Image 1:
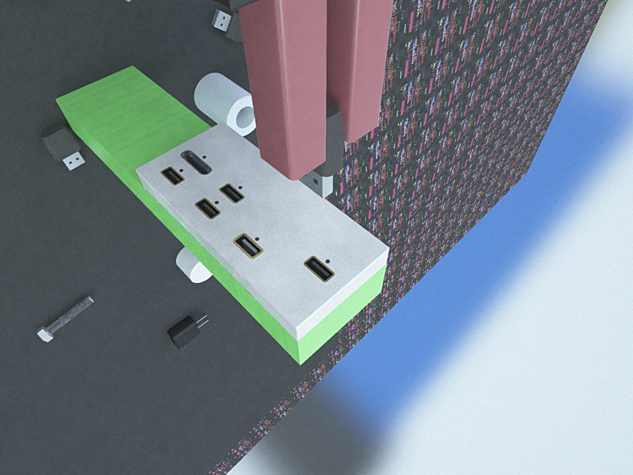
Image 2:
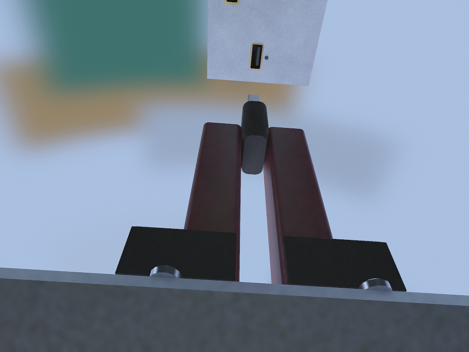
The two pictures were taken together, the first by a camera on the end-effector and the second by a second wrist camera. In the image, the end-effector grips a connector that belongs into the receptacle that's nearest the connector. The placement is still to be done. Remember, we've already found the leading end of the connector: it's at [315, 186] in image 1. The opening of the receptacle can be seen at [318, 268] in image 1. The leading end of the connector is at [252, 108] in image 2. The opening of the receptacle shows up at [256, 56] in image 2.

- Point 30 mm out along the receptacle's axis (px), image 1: [318, 224]
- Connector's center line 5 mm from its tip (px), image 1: [315, 175]
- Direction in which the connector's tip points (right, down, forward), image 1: [0.01, 0.60, 0.80]
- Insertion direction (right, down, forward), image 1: [0.01, 0.60, 0.80]
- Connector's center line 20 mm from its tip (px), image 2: [253, 135]
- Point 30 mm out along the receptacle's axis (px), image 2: [258, 79]
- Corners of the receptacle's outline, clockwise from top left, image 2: [252, 44], [262, 44], [259, 68], [250, 68]
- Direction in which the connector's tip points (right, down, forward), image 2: [0.02, -0.63, 0.78]
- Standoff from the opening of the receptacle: 54 mm
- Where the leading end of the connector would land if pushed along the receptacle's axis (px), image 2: [250, 60]
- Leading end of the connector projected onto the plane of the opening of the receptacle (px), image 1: [317, 275]
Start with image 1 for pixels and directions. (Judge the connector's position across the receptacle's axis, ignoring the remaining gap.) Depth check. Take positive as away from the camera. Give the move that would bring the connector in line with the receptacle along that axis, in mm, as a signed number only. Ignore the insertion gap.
+3
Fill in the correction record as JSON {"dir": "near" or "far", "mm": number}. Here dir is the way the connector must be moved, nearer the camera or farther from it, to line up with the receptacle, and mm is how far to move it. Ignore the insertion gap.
{"dir": "far", "mm": 3}
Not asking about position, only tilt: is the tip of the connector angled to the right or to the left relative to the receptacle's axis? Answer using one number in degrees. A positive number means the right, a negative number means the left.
0.0
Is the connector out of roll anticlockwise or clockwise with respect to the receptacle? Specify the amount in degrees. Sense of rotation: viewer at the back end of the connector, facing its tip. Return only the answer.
0.1° clockwise
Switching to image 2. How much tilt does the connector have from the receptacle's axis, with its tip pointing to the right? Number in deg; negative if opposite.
0.0
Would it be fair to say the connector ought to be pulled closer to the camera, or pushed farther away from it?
pulled
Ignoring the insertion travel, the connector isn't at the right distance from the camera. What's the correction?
Bring it closer to the camera.
